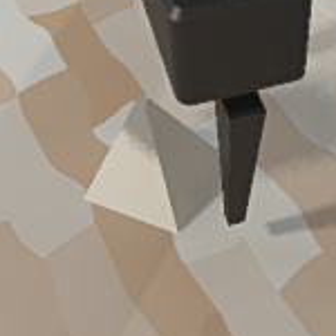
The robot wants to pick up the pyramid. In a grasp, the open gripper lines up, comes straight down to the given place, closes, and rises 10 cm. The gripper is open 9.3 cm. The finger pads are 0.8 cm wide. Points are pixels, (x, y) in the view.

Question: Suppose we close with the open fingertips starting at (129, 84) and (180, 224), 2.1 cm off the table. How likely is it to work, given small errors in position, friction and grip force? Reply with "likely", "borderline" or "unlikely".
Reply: borderline
